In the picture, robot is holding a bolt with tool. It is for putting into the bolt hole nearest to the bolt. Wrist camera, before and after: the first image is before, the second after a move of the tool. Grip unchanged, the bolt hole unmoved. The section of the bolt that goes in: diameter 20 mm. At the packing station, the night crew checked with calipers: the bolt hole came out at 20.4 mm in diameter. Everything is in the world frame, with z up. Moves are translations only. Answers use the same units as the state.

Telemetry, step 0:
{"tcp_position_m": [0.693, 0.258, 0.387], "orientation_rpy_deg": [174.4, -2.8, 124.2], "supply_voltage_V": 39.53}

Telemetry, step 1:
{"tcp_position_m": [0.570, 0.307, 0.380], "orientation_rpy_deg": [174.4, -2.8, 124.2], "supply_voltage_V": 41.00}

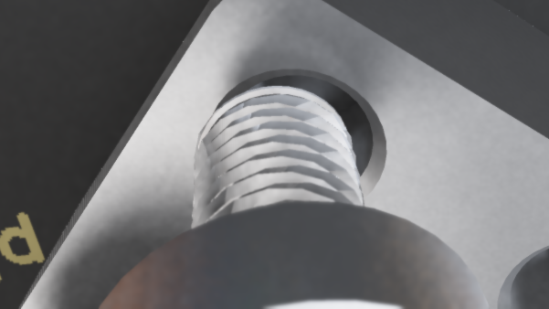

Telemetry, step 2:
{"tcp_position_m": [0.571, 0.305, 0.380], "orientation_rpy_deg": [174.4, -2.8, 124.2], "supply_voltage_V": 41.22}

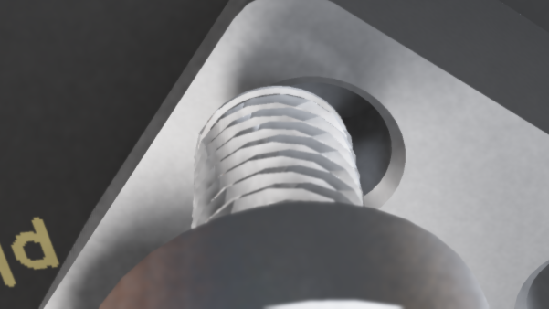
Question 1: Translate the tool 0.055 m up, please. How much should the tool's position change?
[0.000, 0.000, 0.055]
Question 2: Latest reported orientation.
[174.4, -2.8, 124.2]
